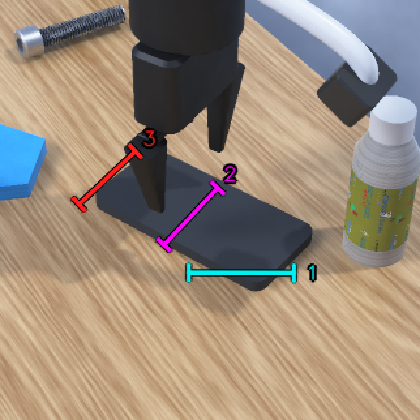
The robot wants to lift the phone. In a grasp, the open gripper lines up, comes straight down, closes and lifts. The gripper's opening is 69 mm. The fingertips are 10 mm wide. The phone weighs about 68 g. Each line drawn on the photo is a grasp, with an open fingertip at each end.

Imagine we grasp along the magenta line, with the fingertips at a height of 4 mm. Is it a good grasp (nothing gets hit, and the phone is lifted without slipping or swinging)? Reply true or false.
false
